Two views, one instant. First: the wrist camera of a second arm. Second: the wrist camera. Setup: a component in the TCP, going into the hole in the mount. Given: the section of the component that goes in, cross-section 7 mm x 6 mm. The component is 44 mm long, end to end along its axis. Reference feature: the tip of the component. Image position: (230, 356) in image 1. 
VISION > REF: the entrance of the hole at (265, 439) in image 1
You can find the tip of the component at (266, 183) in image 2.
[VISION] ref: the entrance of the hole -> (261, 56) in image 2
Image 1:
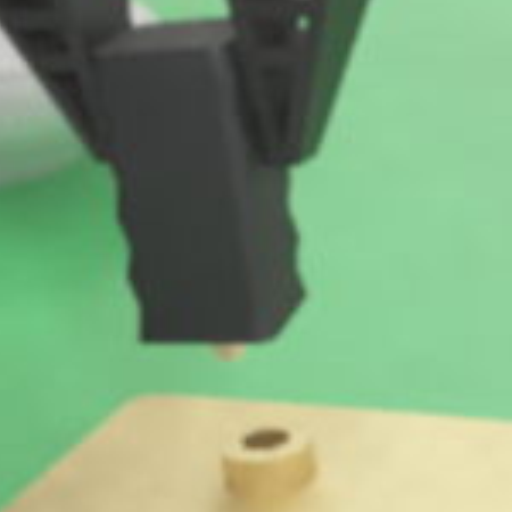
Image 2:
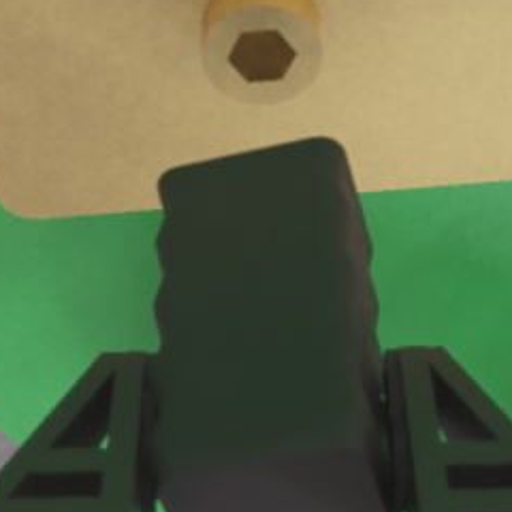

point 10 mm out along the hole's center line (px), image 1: (254, 373)
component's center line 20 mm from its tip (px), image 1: (207, 213)
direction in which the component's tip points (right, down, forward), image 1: [0.16, 0.86, 0.48]
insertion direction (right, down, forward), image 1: [0.18, 0.86, 0.48]
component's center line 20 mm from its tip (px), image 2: (271, 321)
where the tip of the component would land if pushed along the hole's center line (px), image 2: (264, 95)
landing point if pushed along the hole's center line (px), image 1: (247, 456)

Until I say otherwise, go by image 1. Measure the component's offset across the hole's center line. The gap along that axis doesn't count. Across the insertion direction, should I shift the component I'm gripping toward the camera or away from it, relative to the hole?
I should shift it away from the camera.

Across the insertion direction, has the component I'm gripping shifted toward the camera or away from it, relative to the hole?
It has shifted toward the camera.

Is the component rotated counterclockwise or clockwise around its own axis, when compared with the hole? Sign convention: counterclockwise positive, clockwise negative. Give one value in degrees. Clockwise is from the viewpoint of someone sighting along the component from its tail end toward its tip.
9

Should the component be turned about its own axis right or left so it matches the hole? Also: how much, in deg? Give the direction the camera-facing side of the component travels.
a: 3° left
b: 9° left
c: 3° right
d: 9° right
b

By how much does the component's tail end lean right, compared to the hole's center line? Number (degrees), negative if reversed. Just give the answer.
1

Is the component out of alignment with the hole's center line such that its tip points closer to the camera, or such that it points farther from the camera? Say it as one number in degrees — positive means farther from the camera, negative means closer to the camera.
0
